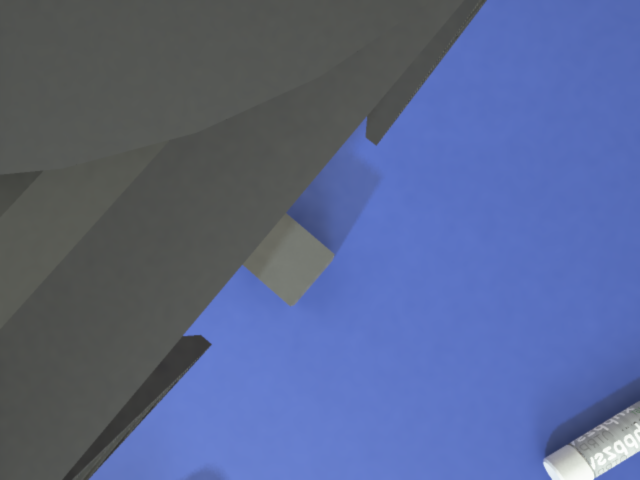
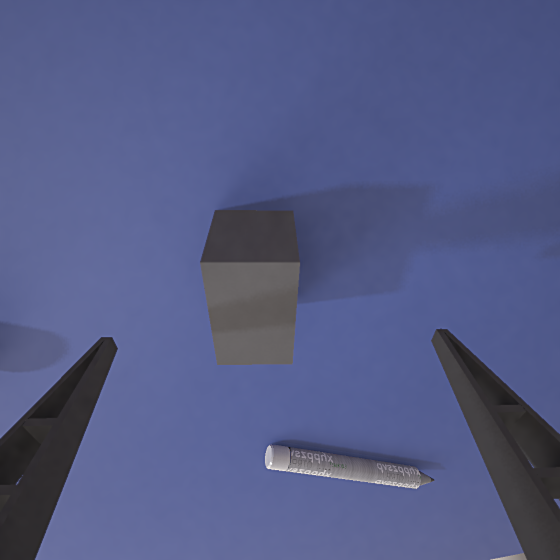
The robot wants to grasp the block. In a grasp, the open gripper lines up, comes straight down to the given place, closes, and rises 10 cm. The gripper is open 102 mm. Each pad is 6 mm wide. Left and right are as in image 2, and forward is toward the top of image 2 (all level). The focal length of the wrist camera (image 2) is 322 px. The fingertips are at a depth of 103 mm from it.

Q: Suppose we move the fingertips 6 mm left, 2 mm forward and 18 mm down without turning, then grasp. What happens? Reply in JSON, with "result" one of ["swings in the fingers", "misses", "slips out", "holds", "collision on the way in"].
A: {"result": "holds"}
